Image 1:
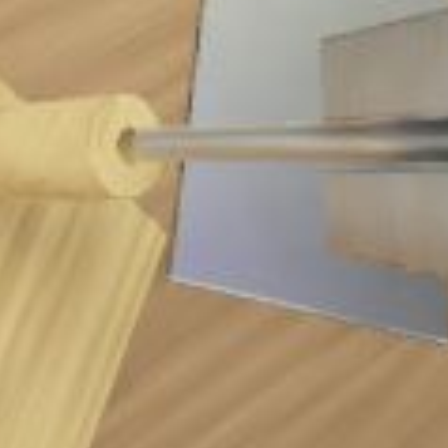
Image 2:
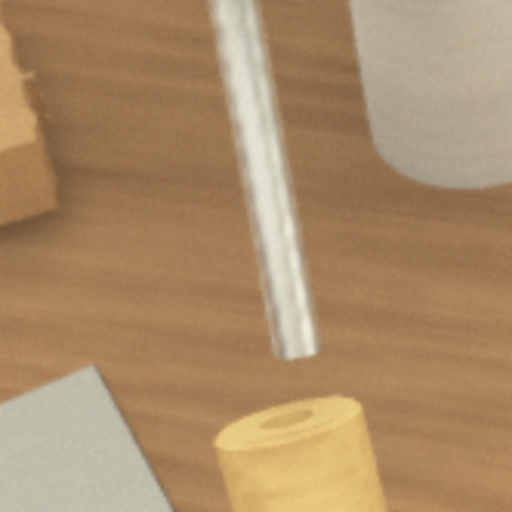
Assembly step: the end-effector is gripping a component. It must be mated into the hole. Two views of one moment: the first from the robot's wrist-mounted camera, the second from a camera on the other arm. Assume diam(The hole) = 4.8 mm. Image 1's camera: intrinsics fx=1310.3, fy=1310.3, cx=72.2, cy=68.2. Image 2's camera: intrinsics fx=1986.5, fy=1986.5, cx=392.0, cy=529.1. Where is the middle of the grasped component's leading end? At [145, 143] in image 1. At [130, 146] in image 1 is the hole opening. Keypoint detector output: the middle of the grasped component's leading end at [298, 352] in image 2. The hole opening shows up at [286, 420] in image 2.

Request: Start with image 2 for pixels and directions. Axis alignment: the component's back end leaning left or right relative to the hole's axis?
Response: Right
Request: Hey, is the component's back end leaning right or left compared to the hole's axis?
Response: Right
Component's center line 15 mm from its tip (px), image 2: [265, 173]
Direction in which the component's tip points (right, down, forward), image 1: [-0.68, 0.05, 0.73]
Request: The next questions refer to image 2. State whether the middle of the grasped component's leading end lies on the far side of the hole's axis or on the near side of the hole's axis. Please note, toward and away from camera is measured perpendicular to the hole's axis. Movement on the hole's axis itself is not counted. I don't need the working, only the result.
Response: Near side
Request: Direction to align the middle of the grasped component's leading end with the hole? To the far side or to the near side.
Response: Far side
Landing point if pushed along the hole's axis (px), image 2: [316, 421]
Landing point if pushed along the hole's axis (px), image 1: [107, 146]
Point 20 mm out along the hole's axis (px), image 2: [227, 191]
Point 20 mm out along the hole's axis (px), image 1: [263, 136]
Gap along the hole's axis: 6 mm
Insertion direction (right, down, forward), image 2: [0.23, 0.93, 0.29]
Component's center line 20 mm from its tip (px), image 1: [282, 142]
